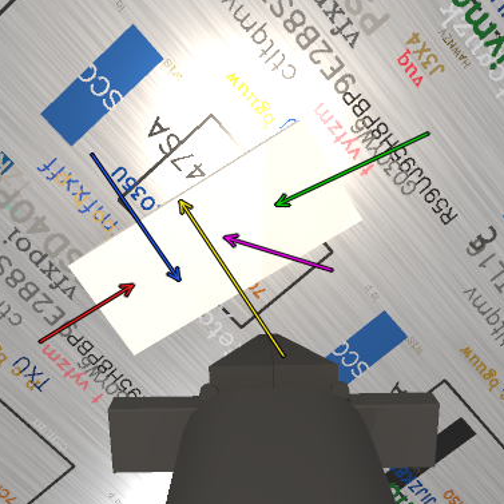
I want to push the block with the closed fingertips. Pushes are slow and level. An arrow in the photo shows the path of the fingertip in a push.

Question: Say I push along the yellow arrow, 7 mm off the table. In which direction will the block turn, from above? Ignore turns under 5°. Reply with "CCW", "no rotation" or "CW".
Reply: CW
